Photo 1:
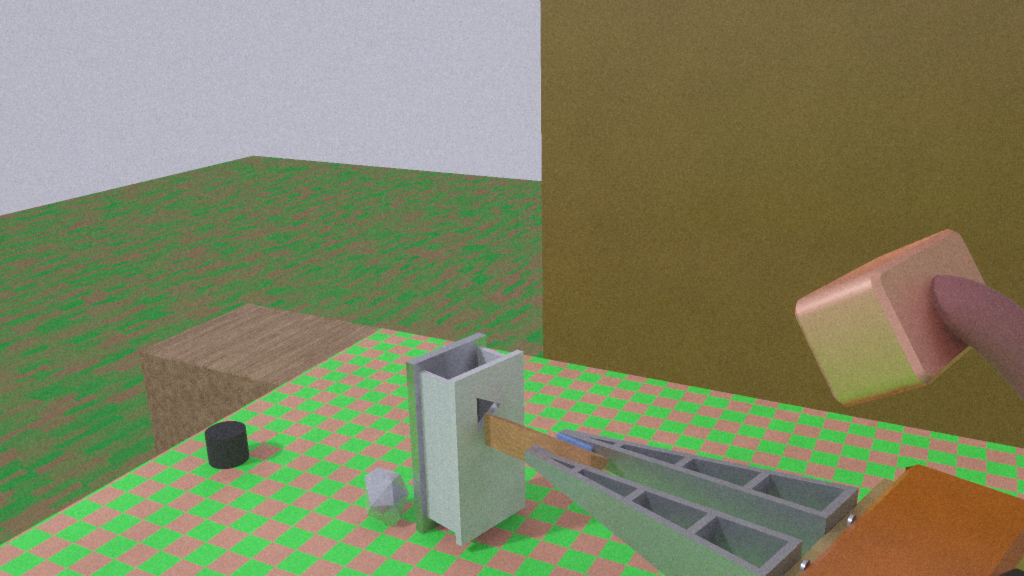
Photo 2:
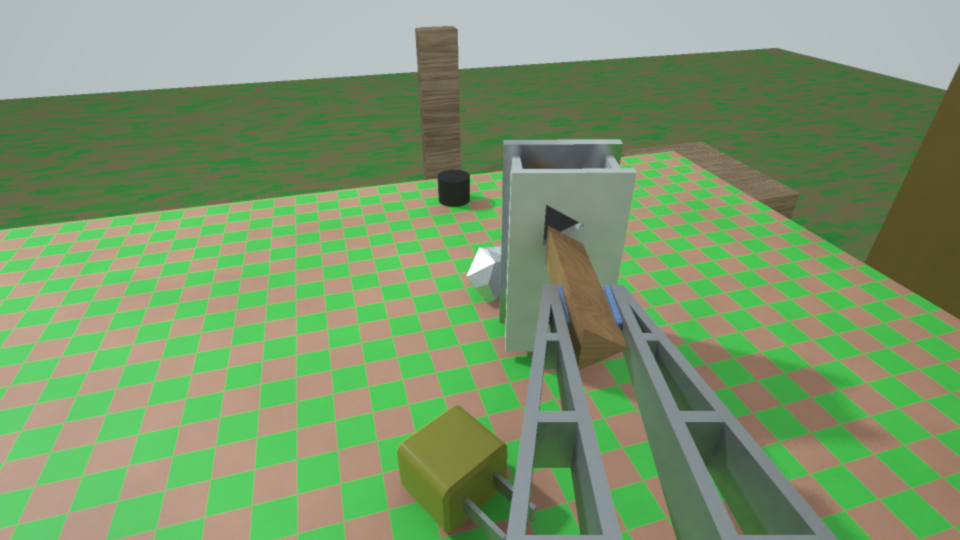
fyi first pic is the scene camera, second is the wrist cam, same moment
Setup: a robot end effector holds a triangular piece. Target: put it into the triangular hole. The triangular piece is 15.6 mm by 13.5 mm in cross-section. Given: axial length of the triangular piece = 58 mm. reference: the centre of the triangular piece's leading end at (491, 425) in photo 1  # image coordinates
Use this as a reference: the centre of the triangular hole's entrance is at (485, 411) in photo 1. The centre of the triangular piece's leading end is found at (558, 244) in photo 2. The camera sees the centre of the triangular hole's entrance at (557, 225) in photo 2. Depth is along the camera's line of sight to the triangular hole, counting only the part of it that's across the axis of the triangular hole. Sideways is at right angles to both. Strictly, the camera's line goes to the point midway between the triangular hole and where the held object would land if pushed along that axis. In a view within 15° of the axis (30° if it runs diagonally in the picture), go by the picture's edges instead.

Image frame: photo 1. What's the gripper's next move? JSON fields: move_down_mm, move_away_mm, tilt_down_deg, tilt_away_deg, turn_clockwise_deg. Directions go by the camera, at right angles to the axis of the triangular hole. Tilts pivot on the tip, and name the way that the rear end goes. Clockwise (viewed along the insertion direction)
{"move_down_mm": -4.7, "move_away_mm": -3.8, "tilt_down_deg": 1, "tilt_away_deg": -2, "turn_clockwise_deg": 0}
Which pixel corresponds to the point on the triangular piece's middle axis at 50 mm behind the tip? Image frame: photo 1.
(581, 461)
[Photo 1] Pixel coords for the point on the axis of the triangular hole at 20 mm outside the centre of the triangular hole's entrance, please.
(518, 425)
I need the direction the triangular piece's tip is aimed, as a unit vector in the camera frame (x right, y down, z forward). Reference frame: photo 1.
[-0.76, -0.20, 0.62]
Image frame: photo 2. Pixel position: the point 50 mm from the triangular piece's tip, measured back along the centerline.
(589, 331)
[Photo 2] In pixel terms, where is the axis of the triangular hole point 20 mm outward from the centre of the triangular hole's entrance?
(566, 254)
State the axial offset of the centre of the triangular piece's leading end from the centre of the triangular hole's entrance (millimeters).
3 mm
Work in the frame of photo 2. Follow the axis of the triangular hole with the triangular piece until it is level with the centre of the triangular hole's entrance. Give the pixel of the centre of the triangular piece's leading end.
(557, 239)
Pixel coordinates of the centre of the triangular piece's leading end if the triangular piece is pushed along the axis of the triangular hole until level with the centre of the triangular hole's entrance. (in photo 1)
(486, 423)
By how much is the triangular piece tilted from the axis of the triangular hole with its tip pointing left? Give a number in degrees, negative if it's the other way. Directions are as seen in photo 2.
+2
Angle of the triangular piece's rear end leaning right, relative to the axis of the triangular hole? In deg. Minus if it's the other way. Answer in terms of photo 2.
+2
